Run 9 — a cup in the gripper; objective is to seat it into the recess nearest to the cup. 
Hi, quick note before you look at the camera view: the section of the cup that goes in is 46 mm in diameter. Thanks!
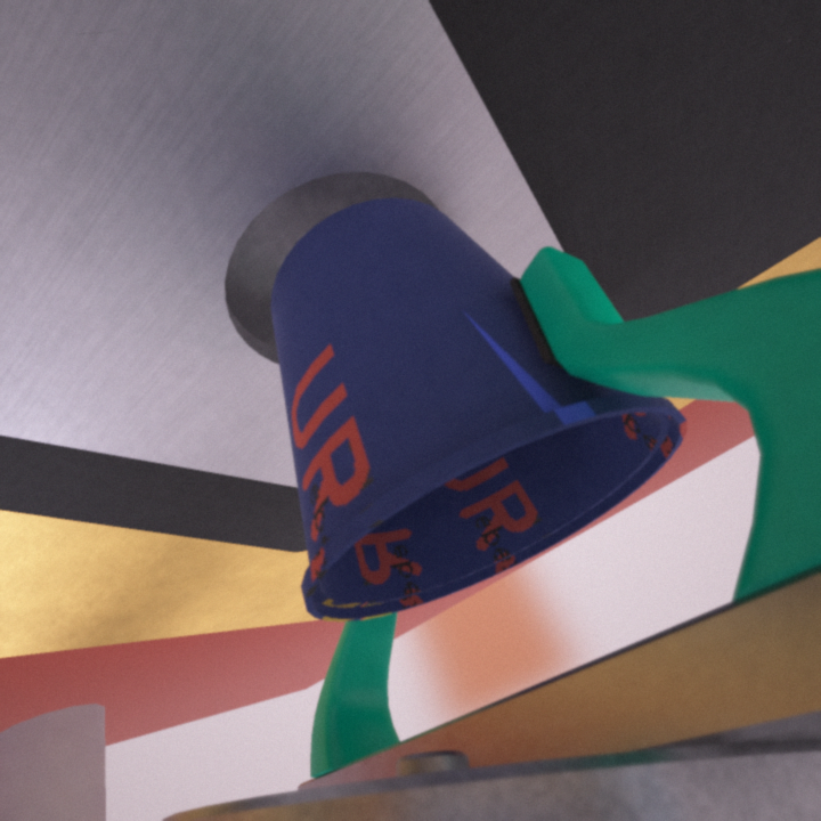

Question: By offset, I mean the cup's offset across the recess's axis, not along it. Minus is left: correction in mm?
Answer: -4.7 mm
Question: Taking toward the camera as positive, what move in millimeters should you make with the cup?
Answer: 1.9 mm
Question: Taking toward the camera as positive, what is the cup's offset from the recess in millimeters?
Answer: -1.9 mm
